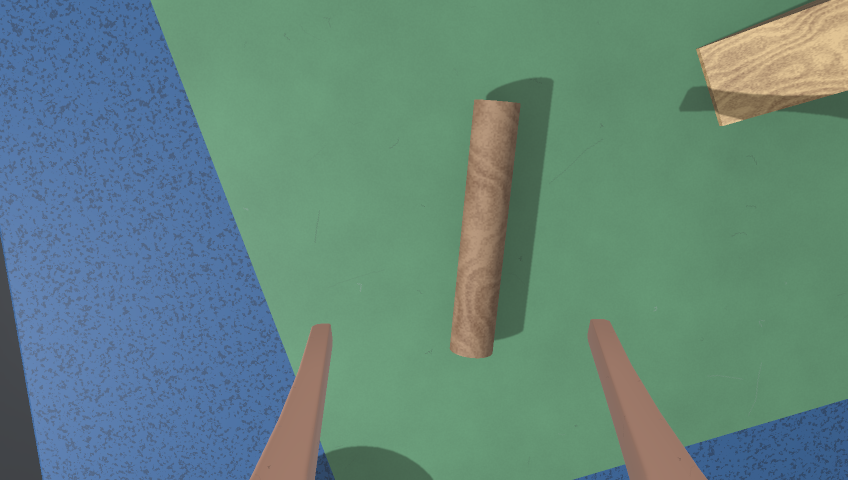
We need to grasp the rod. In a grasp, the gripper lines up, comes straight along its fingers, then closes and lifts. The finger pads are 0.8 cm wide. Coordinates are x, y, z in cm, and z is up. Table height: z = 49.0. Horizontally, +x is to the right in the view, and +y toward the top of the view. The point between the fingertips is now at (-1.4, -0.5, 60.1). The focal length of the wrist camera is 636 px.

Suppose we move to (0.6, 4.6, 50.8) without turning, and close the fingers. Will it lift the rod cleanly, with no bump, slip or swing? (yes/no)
no

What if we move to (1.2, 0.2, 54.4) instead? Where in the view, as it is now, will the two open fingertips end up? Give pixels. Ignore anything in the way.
(432, 254) and (622, 251)

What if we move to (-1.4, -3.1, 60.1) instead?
(334, 430) and (583, 425)

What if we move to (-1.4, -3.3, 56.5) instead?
(349, 379) and (552, 376)

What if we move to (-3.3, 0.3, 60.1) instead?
(250, 300) and (511, 296)
